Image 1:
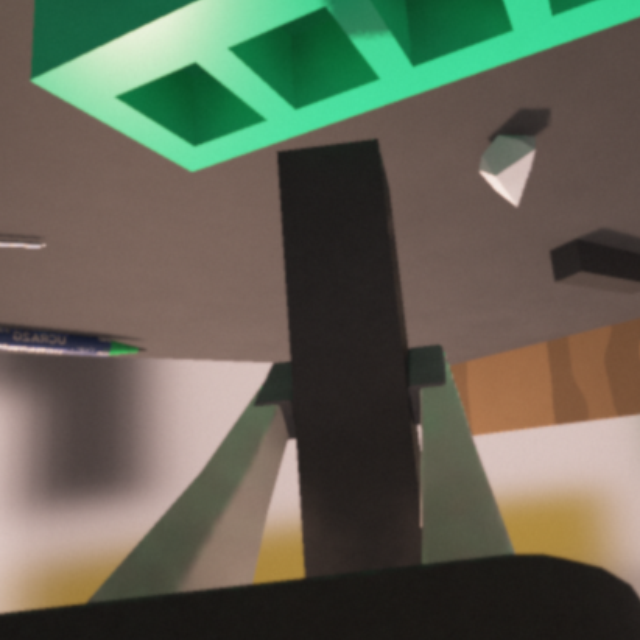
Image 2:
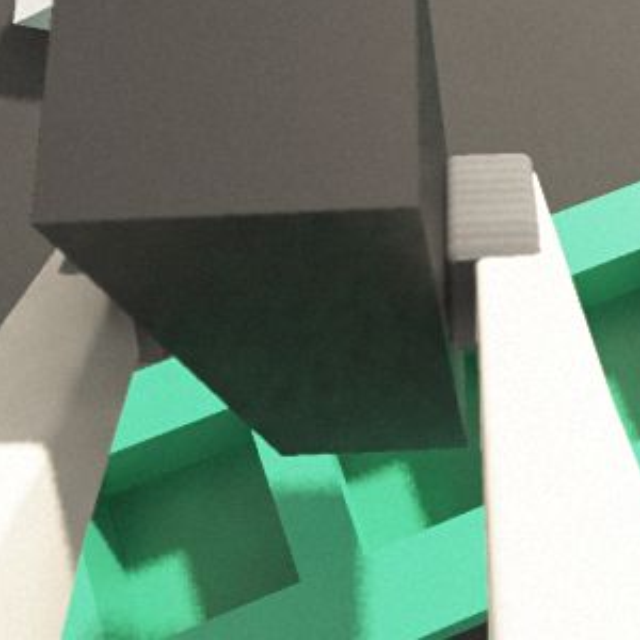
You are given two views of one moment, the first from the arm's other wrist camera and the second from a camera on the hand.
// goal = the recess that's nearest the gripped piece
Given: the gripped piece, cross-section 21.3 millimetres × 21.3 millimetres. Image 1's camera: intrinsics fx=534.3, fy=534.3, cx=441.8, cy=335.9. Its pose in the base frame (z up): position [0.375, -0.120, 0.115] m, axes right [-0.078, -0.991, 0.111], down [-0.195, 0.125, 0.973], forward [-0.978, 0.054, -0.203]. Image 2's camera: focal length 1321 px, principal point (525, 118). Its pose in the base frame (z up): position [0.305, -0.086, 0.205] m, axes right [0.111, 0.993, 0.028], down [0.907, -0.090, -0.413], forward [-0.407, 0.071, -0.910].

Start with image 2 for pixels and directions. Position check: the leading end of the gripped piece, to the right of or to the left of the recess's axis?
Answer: Left
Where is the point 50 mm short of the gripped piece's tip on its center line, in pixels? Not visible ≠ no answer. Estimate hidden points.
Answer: (316, 231)
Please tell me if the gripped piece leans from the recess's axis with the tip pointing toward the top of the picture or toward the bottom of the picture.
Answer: Up
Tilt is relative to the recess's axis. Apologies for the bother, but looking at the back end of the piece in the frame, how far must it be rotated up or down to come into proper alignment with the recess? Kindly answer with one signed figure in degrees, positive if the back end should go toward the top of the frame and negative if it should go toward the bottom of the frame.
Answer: +1.8°
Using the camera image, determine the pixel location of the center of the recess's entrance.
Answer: (421, 429)
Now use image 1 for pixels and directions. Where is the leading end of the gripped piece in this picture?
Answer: (338, 171)
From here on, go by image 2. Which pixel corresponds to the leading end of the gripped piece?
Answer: (373, 360)
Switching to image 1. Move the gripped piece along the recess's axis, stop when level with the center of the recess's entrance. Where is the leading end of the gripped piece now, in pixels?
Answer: (330, 71)
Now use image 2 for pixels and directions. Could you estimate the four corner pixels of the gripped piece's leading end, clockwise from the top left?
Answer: (285, 277), (461, 269), (467, 447), (281, 456)
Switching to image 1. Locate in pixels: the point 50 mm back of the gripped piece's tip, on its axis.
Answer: (358, 386)
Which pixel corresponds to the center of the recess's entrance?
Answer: (308, 64)
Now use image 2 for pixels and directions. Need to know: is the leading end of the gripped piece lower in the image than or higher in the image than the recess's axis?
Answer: Higher
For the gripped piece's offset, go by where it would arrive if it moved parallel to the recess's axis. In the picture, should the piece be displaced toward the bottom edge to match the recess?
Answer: Yes
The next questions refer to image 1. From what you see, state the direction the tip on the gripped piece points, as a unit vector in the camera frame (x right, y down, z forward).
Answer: [-0.13, -0.96, 0.23]
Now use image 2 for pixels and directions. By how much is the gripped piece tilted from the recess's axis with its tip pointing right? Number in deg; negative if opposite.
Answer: +1.0
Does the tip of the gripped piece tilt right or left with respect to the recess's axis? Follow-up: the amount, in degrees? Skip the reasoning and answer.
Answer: Right, 1.0°
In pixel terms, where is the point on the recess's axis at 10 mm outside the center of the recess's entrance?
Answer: (417, 414)
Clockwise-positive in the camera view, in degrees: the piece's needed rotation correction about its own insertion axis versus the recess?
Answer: -19.4°
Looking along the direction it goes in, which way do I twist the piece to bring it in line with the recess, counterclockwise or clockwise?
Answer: Twist it 19.4° counterclockwise.
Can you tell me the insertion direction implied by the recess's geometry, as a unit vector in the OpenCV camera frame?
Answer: [-0.03, 0.41, 0.91]
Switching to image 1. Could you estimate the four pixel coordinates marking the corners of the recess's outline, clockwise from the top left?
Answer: (226, 48), (325, 5), (380, 79), (295, 110)
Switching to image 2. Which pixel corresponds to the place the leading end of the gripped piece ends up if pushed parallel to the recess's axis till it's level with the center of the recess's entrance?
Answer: (388, 407)
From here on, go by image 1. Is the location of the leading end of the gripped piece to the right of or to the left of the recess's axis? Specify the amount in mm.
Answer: Right, 5 mm
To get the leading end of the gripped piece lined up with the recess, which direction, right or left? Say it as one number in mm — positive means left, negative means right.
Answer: +5
